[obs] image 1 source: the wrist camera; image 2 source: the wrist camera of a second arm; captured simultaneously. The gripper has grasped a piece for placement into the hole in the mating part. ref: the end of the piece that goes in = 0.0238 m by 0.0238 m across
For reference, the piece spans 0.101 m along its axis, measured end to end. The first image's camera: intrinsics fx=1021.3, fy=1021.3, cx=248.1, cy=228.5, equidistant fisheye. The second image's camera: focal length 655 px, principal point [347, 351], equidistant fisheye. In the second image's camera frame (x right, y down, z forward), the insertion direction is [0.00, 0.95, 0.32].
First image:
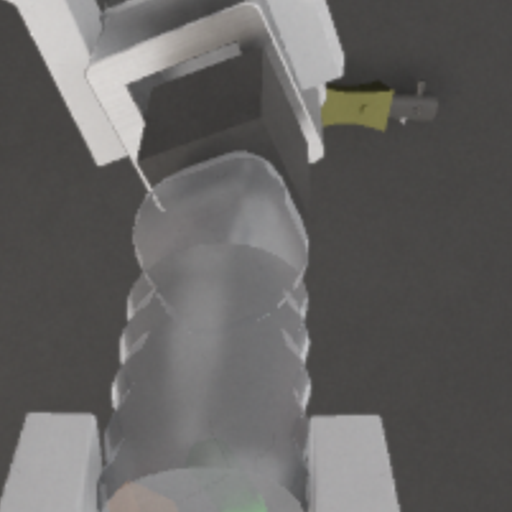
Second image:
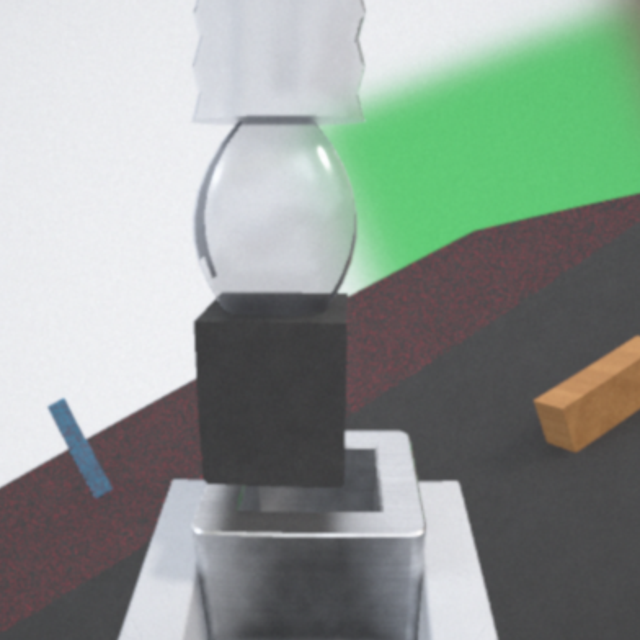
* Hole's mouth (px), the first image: [205, 113]
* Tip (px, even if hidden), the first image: [231, 112]
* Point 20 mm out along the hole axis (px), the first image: [198, 162]
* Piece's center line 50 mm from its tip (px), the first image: [219, 269]
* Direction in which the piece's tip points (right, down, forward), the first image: [0.02, -0.60, 0.80]
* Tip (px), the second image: [280, 457]
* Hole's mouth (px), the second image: [312, 475]
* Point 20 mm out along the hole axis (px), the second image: [310, 374]
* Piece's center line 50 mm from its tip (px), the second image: [277, 176]
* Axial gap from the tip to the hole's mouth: 3.6 mm
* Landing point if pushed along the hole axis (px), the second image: [280, 474]
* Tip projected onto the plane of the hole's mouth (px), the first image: [232, 104]
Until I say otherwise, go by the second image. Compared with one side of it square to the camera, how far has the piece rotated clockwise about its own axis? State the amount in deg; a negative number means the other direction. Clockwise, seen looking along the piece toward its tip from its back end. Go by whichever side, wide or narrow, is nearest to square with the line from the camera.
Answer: 6.2
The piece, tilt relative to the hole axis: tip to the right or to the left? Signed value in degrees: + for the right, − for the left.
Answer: -1.1
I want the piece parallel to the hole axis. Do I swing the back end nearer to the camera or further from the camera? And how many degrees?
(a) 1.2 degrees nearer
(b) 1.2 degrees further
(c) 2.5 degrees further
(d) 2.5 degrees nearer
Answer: d
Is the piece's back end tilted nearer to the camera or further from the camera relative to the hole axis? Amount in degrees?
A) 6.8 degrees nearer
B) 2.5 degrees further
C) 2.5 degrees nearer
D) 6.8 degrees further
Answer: B
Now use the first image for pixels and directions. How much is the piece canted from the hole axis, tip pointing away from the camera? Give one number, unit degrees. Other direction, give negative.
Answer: -2.7
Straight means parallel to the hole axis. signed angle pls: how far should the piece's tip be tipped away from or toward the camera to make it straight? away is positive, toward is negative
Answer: +2.7°
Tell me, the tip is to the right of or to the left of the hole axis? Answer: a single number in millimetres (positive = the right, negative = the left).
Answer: 5.1
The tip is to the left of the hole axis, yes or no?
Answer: No
